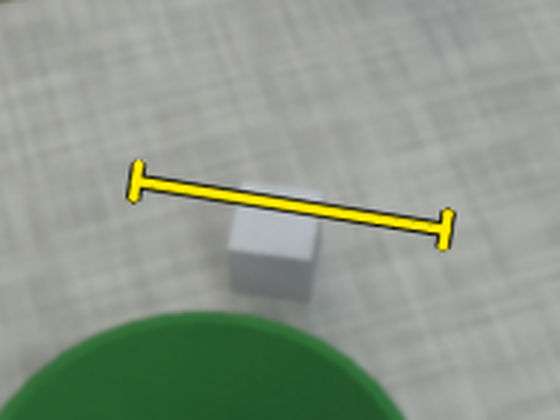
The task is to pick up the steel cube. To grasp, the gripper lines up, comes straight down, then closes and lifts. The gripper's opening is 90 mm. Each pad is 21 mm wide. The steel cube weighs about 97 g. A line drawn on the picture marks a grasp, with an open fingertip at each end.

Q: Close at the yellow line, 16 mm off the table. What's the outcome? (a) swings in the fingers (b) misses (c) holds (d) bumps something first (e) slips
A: c
